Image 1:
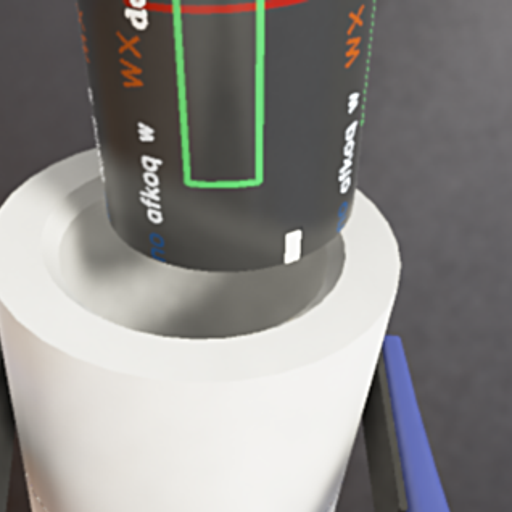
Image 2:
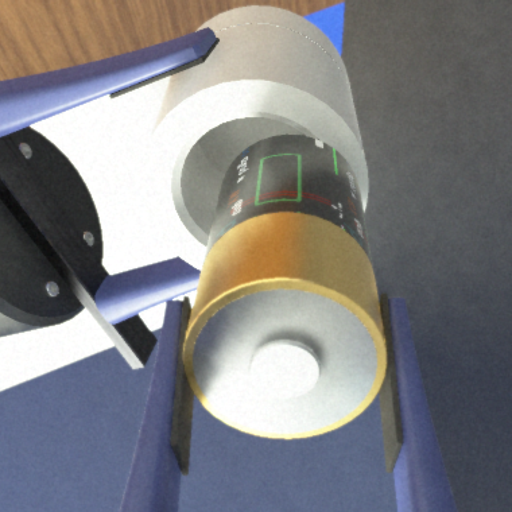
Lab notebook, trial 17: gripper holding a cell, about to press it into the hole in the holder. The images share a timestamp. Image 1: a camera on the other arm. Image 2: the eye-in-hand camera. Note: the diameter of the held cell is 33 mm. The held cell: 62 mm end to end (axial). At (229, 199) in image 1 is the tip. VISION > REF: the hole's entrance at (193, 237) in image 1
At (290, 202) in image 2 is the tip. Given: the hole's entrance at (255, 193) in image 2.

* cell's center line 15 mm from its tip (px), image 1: (226, 90)
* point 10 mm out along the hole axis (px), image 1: (197, 168)
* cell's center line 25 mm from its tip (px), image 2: (288, 255)
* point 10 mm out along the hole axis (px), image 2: (254, 215)
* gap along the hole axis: 1.5 mm
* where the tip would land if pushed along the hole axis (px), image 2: (290, 199)
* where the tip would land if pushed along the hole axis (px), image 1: (228, 209)
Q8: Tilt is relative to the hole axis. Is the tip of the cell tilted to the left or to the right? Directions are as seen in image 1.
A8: The tip is tilted to the right.
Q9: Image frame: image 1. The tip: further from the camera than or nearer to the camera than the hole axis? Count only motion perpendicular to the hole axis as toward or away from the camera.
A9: further
